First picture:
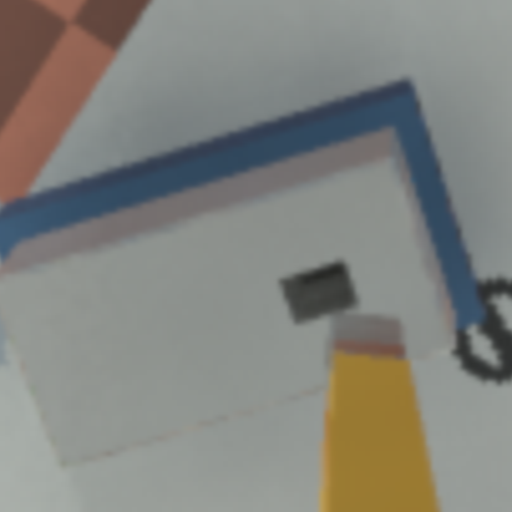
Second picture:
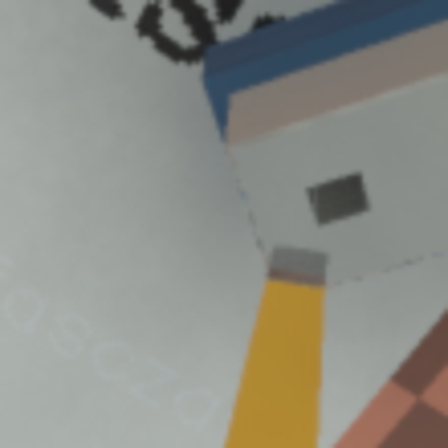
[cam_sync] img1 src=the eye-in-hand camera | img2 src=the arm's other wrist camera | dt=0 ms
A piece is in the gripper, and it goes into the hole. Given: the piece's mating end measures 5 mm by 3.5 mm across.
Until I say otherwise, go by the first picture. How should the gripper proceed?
Tilt the piece's back end 3° to the left and 4° toward the viewer, pivoting on its tip. Turn it 25° anticlockwise, as seen from its back end. Shift the piece 3.5 mm to the left and 1.1 mm away from the viewer. Then guide it straight in.
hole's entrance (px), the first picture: [319, 292]
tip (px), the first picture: [362, 324]
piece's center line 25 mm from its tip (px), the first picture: [372, 489]
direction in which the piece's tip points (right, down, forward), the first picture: [-0.09, -0.32, 0.94]
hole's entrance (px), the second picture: [338, 199]
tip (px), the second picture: [299, 257]
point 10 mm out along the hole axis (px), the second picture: [339, 249]
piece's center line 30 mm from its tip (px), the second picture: [275, 420]
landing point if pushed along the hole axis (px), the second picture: [300, 206]
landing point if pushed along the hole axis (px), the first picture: [365, 284]

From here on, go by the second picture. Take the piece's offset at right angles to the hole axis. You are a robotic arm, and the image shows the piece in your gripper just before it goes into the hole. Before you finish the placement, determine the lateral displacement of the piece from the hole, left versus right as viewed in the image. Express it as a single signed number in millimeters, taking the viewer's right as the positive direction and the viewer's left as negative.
-3.6 mm

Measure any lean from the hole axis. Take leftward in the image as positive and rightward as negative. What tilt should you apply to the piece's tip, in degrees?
3°

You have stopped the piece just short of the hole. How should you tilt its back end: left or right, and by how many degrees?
Right, 3°
